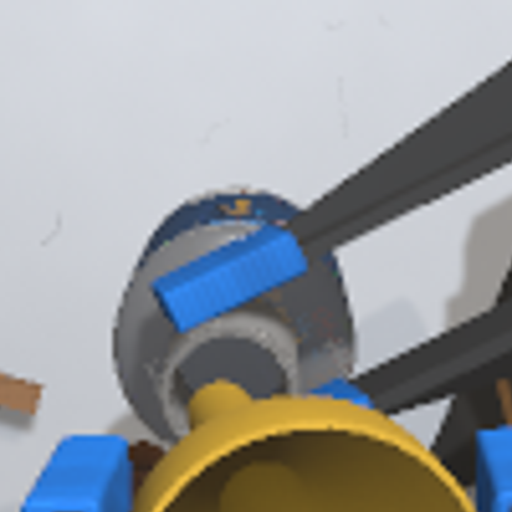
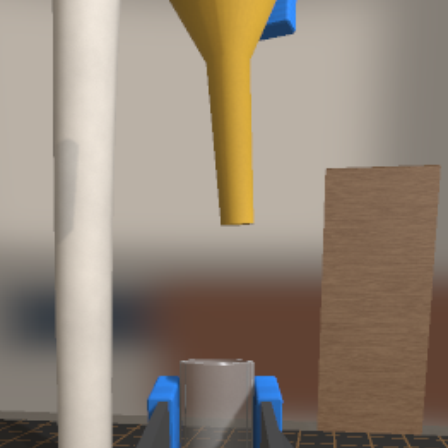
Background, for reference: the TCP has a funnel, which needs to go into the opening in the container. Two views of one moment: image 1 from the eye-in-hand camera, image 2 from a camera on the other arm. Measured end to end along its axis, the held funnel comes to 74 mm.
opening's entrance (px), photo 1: [229, 395]
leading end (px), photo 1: [220, 415]
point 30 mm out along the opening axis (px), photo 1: [225, 443]
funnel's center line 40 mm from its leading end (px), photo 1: [262, 500]
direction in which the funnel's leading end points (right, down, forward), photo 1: [-0.17, -0.33, 0.93]
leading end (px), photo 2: [237, 224]
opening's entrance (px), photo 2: [216, 361]
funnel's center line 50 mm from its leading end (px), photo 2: [226, 27]
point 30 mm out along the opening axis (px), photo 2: [216, 259]
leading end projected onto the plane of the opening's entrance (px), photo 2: [236, 361]
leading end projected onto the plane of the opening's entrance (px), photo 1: [227, 355]
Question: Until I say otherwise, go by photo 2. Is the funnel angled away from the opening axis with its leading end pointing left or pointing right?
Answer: right
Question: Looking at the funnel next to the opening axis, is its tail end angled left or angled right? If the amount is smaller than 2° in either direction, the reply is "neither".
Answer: left
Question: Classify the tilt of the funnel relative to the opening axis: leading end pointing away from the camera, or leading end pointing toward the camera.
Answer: away
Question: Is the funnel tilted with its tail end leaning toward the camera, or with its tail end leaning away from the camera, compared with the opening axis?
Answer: toward
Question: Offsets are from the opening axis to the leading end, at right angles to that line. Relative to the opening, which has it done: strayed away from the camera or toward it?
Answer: toward
